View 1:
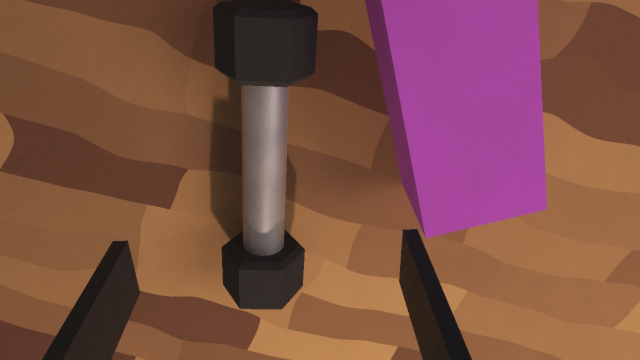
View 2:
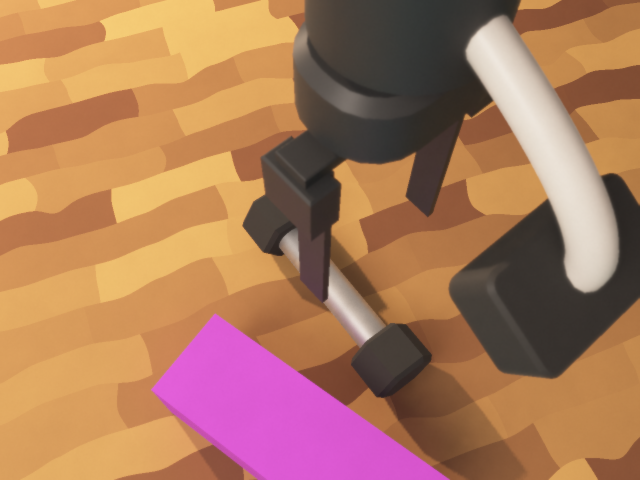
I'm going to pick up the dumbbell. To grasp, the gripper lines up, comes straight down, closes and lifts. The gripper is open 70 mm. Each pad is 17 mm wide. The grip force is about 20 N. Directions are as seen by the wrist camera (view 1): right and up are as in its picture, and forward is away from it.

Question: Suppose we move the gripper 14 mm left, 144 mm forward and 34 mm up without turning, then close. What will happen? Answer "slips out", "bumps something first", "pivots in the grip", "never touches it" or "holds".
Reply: holds

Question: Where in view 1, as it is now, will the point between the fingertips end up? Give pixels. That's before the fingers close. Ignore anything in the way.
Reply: (271, 157)

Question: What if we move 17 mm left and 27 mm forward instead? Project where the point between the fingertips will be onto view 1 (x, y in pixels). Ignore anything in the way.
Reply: (226, 247)

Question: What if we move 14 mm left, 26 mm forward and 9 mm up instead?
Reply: (233, 219)

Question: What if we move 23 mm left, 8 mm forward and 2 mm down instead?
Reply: (191, 263)

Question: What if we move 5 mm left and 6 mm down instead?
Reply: (248, 283)

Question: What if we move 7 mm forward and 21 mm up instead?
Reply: (271, 181)

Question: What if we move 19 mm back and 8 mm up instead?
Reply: (258, 242)
